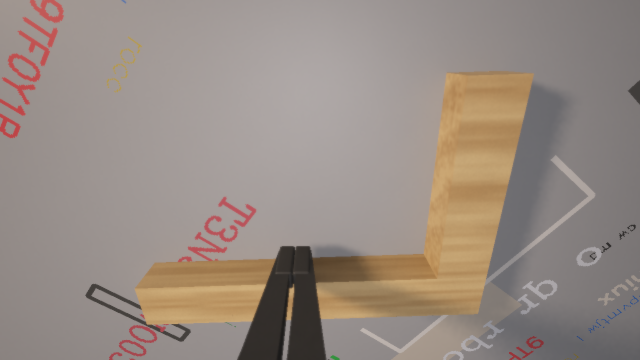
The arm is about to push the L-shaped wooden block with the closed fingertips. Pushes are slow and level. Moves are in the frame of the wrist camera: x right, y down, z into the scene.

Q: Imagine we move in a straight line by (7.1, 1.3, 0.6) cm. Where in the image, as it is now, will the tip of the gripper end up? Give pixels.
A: (455, 279)

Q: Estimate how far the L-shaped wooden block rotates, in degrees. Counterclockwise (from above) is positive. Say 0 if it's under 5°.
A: 0
